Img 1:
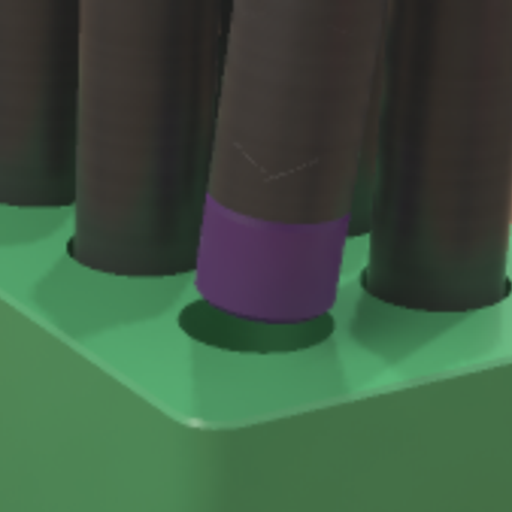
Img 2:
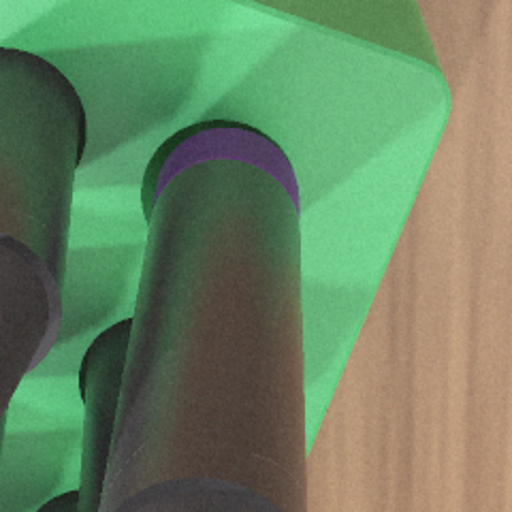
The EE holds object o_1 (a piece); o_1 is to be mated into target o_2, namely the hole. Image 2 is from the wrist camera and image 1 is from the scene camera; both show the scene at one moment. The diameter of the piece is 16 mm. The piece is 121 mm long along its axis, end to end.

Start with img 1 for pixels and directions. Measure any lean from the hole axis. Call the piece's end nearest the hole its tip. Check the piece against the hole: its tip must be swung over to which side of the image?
Right
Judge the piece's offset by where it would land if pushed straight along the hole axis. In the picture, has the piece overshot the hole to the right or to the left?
It has overshot to the right.
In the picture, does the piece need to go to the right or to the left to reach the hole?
It needs to go to the left.
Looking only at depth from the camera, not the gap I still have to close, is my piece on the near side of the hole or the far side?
It's on the near side.
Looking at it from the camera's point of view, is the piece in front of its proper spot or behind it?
front
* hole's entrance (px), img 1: (256, 321)
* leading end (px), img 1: (263, 298)
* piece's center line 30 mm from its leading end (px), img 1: (303, 38)
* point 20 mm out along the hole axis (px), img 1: (266, 152)
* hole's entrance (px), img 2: (219, 196)
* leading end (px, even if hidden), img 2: (227, 195)
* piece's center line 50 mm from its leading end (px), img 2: (214, 378)
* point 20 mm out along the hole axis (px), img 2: (224, 270)
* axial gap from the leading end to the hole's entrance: 3.4 mm
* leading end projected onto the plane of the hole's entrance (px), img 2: (226, 184)
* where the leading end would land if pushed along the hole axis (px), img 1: (261, 327)
